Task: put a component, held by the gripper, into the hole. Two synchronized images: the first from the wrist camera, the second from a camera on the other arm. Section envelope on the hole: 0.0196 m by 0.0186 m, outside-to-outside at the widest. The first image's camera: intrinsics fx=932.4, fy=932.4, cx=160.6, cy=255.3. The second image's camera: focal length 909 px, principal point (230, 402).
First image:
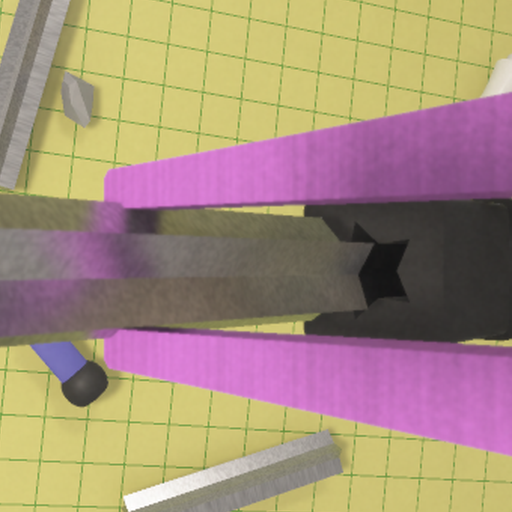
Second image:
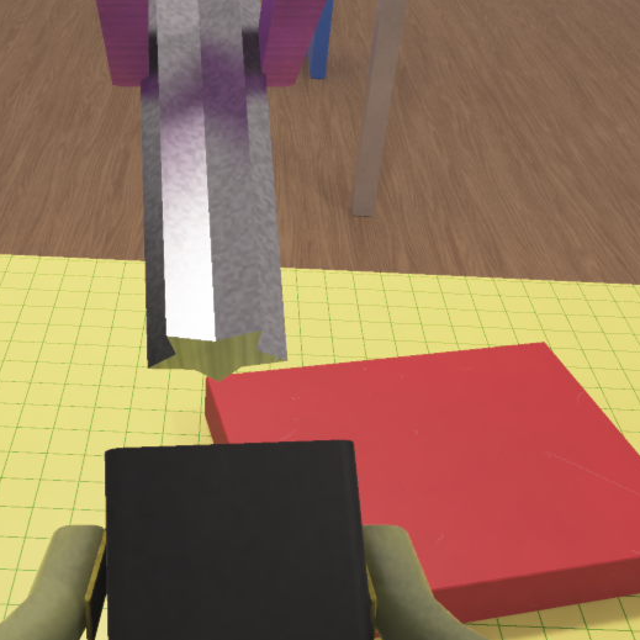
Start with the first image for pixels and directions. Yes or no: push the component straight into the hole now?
No. Turn the component 6° anticlockwise, as seen from its tail end. Then push it straight in.
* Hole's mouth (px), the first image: (369, 270)
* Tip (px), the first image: (330, 271)
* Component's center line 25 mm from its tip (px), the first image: (253, 271)
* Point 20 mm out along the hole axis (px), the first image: (319, 271)
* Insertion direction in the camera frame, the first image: [0.62, 0.00, 0.78]
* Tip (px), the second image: (216, 356)
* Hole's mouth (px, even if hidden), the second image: (222, 472)
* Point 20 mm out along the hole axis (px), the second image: (214, 327)
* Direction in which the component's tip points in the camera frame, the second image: [0.05, 0.95, -0.32]
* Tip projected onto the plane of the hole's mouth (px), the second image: (223, 472)
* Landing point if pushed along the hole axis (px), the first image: (369, 270)

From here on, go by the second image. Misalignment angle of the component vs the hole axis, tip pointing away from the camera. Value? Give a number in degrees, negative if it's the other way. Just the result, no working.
-1

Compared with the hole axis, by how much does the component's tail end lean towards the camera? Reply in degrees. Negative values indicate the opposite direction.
-1

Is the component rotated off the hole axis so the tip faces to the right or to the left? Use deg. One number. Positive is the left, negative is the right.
0
